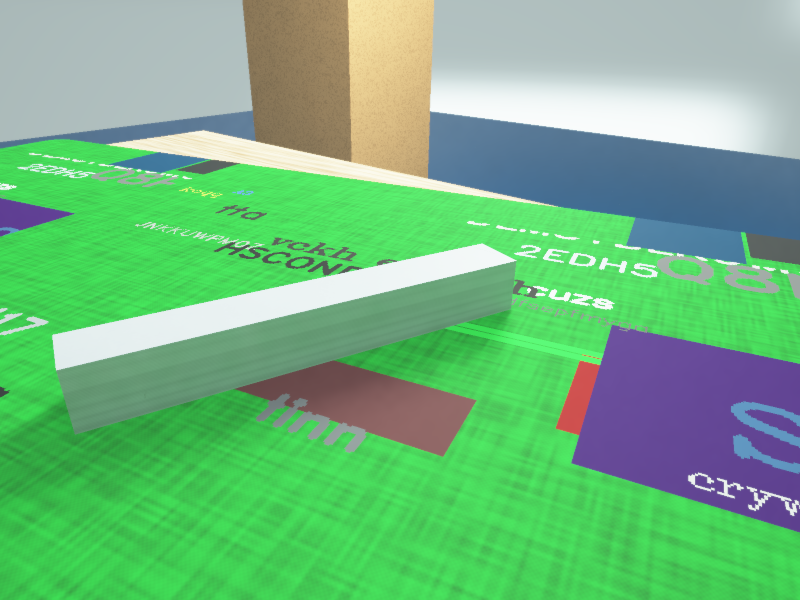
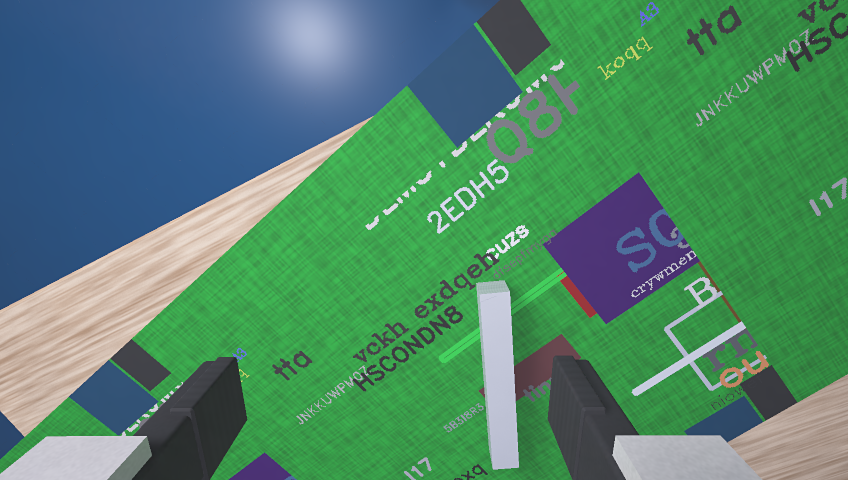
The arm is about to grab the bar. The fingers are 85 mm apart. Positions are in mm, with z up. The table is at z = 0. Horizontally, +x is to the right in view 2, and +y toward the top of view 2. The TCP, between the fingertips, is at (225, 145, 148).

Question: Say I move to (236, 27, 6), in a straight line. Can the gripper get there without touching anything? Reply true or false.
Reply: false

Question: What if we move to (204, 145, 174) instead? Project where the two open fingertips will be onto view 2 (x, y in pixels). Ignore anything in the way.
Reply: (91, 466) and (488, 466)

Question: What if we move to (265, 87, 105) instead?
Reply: (401, 440) and (601, 440)
